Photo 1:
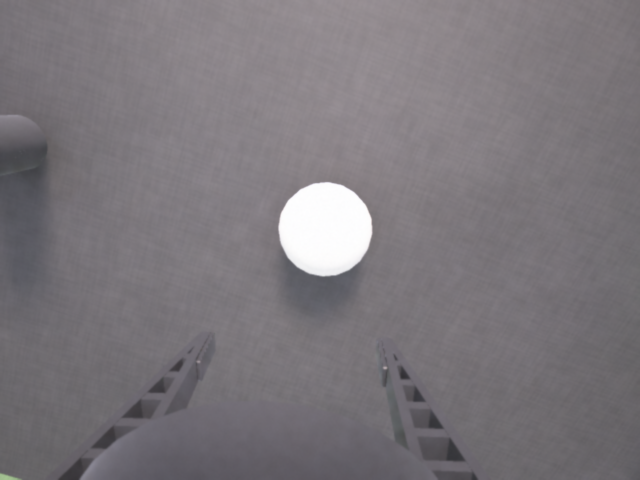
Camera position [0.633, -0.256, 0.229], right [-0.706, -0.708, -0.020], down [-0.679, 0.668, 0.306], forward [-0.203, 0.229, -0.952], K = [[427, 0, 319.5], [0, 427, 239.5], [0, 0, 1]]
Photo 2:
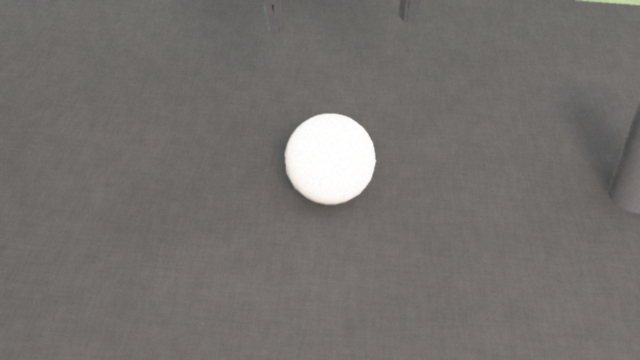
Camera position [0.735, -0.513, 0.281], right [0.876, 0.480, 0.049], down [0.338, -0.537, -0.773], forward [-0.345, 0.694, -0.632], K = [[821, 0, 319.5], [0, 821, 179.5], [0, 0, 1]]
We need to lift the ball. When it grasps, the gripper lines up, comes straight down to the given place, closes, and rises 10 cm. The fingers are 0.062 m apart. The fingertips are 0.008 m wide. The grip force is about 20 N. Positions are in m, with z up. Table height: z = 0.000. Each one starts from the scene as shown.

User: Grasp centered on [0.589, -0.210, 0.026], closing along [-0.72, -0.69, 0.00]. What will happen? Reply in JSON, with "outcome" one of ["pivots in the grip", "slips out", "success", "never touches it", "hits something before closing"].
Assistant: {"outcome": "success"}

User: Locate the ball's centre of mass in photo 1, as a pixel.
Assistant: [325, 229]

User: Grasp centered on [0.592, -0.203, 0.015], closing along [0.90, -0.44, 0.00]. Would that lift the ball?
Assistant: Yes

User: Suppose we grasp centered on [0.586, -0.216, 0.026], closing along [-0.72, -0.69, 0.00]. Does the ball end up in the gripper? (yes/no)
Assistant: yes

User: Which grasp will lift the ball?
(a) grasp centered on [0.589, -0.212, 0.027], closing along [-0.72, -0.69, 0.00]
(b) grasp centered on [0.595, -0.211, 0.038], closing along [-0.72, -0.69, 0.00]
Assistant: (a)
